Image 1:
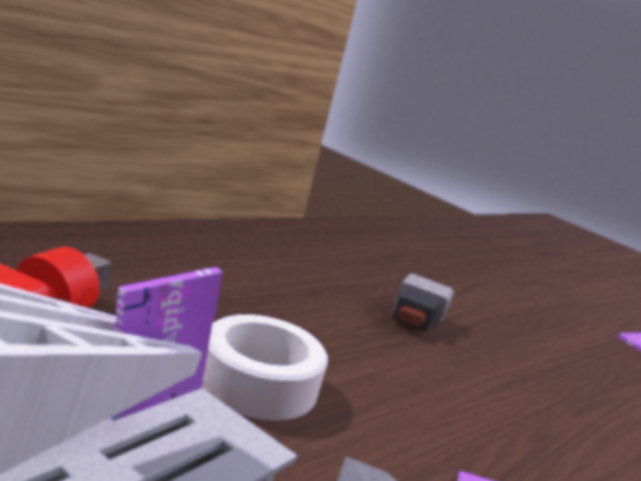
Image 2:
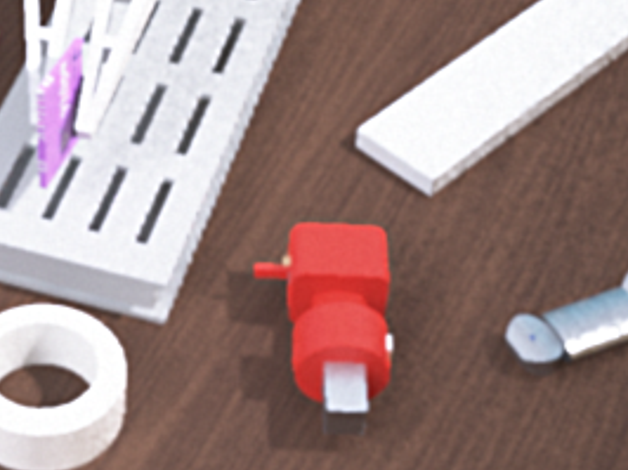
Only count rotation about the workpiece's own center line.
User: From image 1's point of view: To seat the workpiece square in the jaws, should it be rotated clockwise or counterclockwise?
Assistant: Counterclockwise

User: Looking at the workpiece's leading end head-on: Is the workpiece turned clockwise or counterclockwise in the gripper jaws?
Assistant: Counterclockwise

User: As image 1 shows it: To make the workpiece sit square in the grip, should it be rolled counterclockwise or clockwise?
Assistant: Counterclockwise

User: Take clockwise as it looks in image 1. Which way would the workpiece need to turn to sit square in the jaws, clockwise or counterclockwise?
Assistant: Counterclockwise
